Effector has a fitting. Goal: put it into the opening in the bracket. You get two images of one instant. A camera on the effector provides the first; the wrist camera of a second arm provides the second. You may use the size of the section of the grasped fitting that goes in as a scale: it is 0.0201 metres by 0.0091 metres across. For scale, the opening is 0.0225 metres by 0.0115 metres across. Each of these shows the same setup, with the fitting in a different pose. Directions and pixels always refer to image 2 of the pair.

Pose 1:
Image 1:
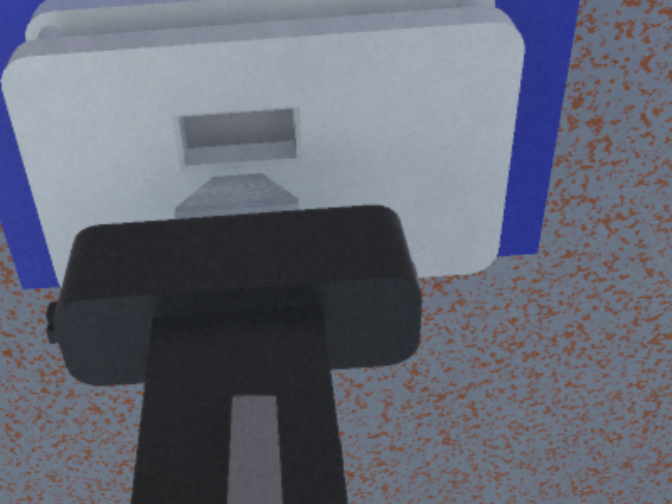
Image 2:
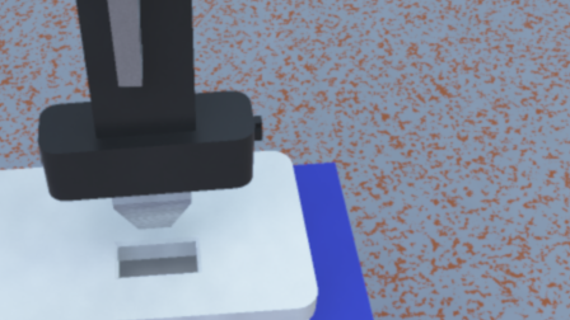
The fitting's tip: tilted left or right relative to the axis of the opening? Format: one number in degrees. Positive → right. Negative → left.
0
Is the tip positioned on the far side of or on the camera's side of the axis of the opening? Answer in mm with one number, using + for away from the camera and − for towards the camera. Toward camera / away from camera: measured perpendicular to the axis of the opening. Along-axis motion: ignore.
-1
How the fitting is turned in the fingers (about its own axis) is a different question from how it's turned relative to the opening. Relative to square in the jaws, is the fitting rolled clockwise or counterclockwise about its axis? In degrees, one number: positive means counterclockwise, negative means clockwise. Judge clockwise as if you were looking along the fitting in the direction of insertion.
4
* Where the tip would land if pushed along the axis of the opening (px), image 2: [157, 259]
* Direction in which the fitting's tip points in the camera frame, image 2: [0.06, 0.61, 0.79]
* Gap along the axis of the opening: 15 mm

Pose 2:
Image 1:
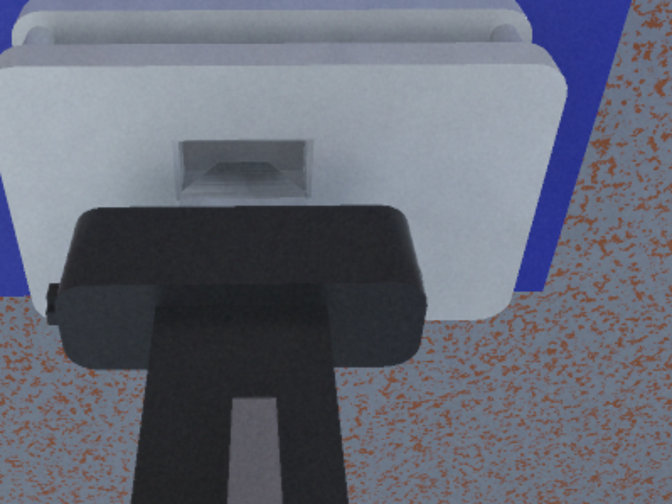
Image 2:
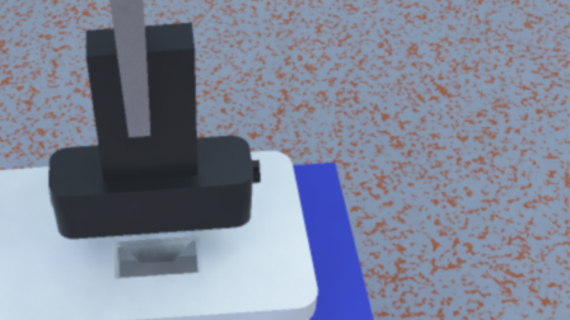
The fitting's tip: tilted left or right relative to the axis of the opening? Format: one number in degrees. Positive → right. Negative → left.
0
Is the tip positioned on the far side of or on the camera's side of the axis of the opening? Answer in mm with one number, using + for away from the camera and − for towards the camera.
0
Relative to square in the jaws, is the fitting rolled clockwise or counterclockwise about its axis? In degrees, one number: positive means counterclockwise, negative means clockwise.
0
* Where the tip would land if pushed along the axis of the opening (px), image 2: [157, 257]
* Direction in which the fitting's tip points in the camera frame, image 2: [0.06, 0.61, 0.79]
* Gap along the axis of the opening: 0 mm

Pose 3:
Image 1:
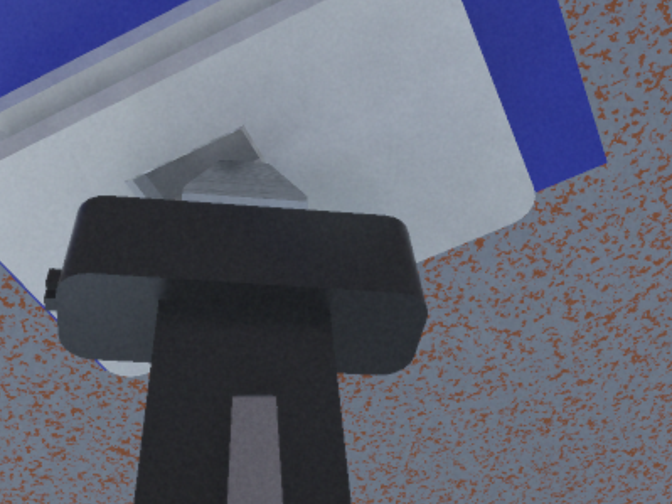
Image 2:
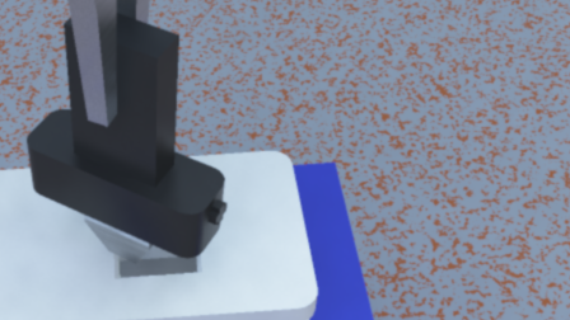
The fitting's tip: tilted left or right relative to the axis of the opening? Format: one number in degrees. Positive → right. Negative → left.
-4
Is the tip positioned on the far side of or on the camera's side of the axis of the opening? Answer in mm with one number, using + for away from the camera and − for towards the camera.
0
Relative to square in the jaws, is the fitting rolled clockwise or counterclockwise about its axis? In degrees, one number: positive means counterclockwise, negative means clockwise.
-6
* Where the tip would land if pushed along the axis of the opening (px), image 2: [126, 260]
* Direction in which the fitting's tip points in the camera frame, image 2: [-0.01, 0.62, 0.78]
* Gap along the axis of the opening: 3 mm

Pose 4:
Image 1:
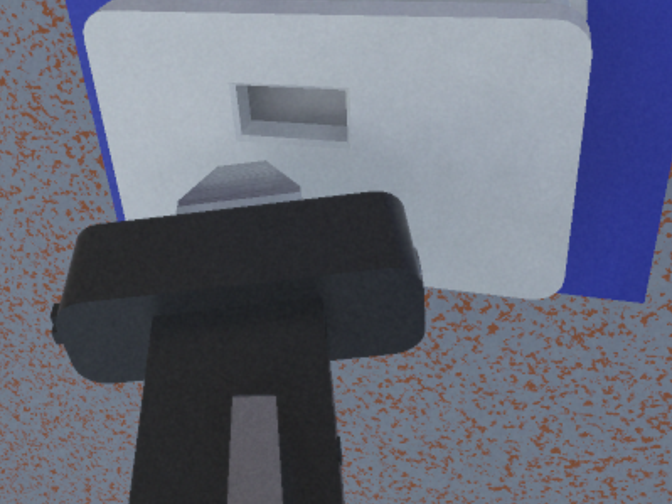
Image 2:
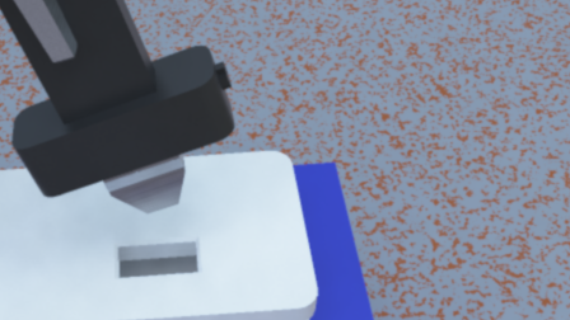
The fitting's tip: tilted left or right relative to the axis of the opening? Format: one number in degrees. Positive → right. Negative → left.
17
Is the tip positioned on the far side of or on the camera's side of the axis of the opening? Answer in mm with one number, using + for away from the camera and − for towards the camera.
0
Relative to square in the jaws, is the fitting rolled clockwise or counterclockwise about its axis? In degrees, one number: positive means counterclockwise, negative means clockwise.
8
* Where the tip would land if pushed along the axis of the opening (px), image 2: [166, 257]
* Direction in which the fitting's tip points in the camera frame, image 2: [0.36, 0.64, 0.68]
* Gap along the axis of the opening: 22 mm
